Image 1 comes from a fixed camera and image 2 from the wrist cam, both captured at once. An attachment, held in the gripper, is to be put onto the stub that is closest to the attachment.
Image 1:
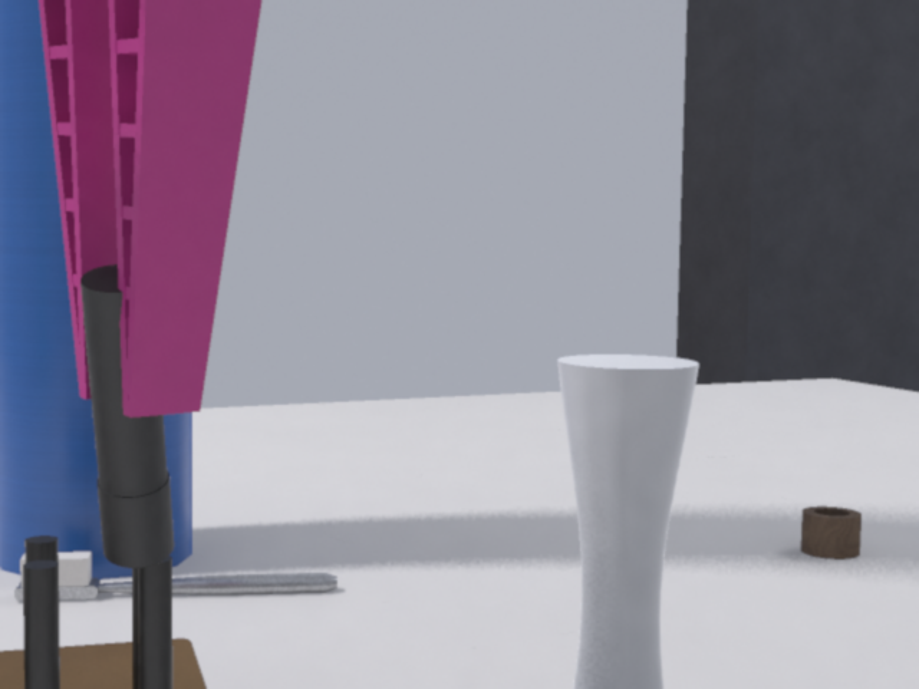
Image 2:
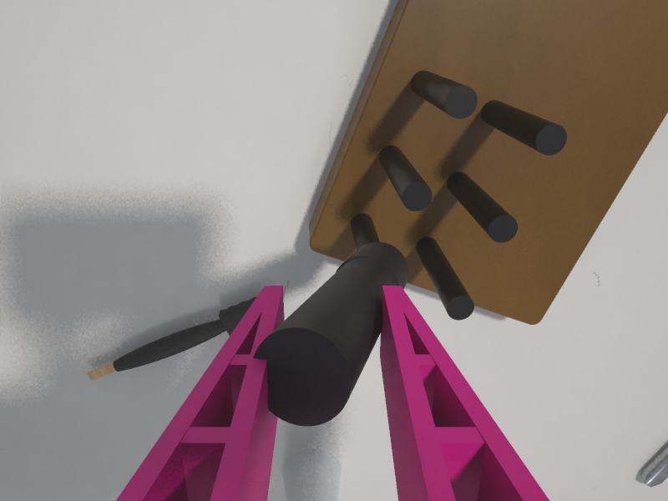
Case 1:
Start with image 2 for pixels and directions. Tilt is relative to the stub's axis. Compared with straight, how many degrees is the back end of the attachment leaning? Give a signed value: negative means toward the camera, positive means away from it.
-17°

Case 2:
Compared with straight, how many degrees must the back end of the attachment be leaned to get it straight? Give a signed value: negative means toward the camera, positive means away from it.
+17°

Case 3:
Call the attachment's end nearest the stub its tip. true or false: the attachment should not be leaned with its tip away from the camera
true

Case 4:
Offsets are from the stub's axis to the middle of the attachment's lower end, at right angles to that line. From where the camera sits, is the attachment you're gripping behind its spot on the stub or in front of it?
In front

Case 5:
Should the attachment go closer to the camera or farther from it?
Farther

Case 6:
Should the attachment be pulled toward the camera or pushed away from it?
pushed

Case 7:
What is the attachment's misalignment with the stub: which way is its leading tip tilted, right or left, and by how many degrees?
Right, 13 degrees
